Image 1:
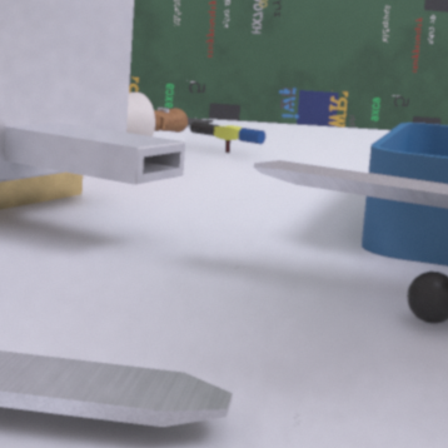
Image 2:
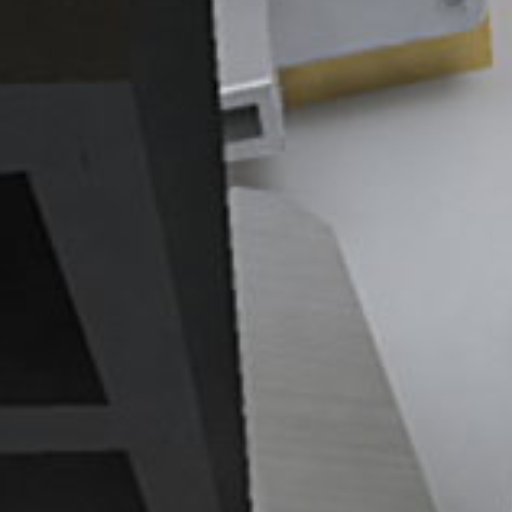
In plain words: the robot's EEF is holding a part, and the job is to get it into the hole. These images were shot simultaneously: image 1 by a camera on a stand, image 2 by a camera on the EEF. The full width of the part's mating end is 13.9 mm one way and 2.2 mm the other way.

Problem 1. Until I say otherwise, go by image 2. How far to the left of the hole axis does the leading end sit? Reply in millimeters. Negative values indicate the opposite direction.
-7
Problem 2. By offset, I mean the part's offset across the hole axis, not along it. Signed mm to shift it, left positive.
7 mm
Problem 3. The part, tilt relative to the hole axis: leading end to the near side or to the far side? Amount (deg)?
far side, 1°
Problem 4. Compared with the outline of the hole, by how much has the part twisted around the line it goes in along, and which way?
Clockwise, 23°.
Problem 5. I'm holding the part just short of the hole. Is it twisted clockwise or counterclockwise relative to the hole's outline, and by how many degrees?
Clockwise, 23 degrees.
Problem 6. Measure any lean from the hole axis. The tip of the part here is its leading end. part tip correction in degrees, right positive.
5
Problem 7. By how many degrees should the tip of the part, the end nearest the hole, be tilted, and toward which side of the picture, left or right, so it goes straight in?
5° to the right
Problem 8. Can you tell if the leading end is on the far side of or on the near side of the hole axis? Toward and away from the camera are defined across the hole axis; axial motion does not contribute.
near side
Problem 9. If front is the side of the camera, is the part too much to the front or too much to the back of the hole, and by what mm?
Too much to the front, 2 mm.
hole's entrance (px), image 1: (162, 162)
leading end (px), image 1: (257, 168)
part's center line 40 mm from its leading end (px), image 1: (418, 192)
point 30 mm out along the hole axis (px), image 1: (267, 180)
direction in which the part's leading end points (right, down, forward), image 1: [-0.91, -0.13, 0.38]
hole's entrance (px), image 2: (197, 132)
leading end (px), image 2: (257, 195)
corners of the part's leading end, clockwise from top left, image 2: (233, 186), (282, 193), (280, 203), (231, 196)
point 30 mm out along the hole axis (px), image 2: (197, 244)
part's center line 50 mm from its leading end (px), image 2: (329, 447)
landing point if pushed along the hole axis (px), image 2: (251, 111)
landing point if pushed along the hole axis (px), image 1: (178, 155)
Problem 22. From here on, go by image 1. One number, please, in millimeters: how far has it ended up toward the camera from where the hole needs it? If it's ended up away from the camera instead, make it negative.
-7 mm
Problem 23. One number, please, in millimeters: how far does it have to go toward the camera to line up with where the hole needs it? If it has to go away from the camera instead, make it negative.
+7 mm
